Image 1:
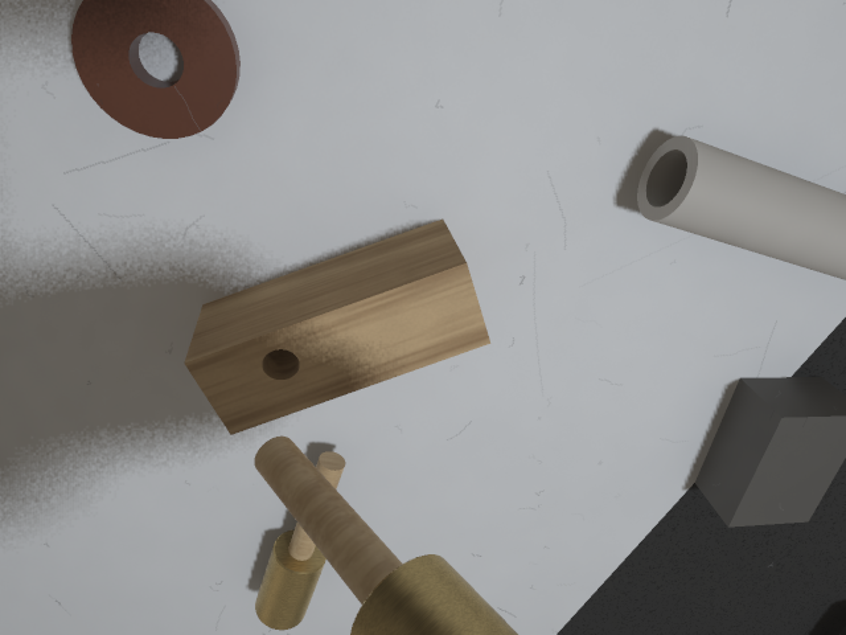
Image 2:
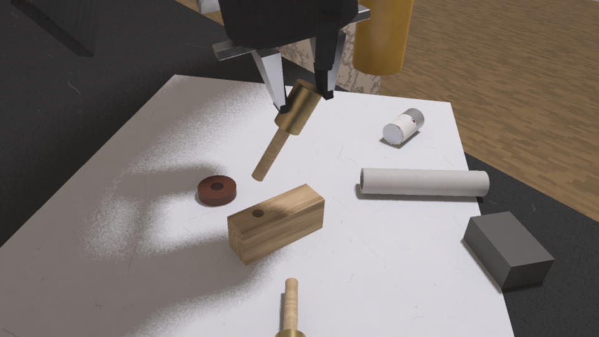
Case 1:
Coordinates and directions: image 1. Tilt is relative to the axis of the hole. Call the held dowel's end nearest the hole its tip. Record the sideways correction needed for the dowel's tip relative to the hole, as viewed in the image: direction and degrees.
Right, 29°
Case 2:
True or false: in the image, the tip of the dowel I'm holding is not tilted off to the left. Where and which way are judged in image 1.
False
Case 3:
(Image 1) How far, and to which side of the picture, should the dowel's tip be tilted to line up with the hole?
29° to the right
